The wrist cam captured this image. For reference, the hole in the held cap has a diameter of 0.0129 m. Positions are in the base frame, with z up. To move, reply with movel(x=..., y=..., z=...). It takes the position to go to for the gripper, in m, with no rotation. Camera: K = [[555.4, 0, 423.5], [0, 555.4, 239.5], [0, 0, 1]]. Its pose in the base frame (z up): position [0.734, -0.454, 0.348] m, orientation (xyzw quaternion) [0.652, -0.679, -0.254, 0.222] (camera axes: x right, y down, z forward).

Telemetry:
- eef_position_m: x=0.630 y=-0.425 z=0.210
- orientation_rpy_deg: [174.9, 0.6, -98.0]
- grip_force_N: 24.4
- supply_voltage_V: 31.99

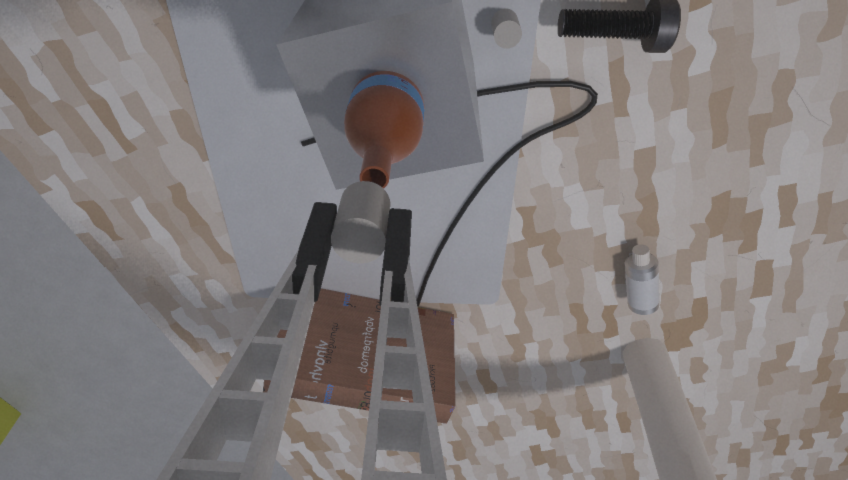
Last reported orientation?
[174.9, 0.6, -98.0]

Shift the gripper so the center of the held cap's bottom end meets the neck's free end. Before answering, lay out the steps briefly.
Now at x=0.630 y=-0.425 z=0.210
Move by x=-0.006 y=0.000 z=-0.023
x: 0.630 - 0.006 = 0.624
y: -0.425 + 0.000 = -0.425
z: 0.210 - 0.023 = 0.187
Answer: movel(x=0.624, y=-0.425, z=0.187)
